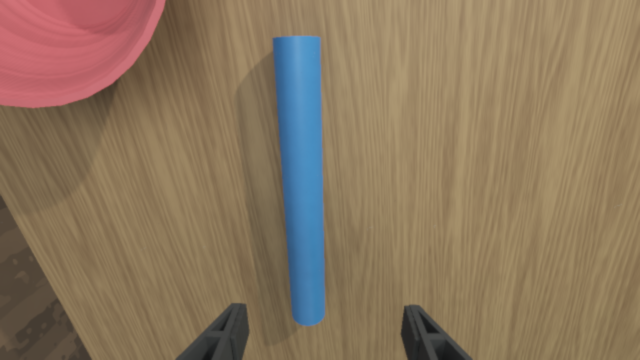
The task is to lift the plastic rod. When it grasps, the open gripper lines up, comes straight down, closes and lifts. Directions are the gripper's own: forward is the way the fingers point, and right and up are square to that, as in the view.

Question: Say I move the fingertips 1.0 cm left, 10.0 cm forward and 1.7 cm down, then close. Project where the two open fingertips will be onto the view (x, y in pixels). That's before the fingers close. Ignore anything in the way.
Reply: (269, 224) and (351, 224)

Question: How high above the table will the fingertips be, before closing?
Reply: 1.1 cm

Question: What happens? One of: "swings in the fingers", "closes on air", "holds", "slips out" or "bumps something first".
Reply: holds
